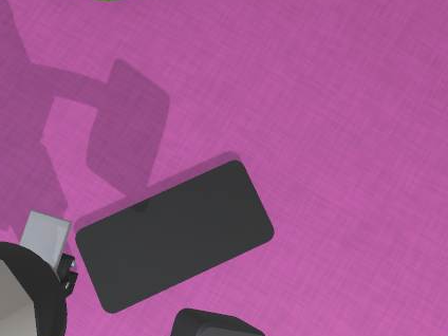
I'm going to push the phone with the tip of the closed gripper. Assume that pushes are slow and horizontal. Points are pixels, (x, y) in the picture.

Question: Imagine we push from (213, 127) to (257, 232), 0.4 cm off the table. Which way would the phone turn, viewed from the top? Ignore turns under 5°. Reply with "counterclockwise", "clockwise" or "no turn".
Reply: clockwise
